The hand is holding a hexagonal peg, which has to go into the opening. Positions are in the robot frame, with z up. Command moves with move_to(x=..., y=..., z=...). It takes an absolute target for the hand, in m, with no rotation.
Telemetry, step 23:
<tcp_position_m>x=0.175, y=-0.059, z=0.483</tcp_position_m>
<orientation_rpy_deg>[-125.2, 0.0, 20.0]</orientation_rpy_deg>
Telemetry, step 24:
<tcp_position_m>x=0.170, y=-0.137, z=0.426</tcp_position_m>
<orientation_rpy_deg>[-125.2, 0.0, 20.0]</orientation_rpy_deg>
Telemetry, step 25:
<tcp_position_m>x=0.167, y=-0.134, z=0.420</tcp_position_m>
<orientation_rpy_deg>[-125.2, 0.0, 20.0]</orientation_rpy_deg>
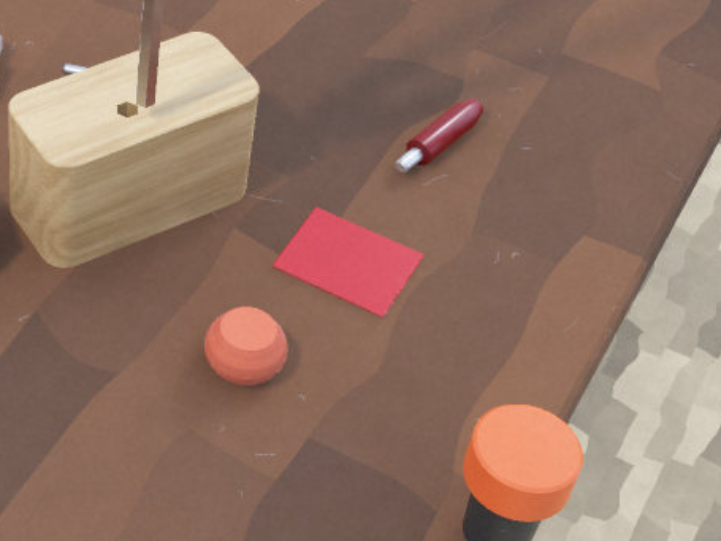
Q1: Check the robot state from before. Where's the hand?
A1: x=0.167, y=-0.134, z=0.420

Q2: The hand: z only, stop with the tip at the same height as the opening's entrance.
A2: move_to(x=0.167, y=-0.134, z=0.411)

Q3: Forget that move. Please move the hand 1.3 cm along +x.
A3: move_to(x=0.180, y=-0.134, z=0.420)
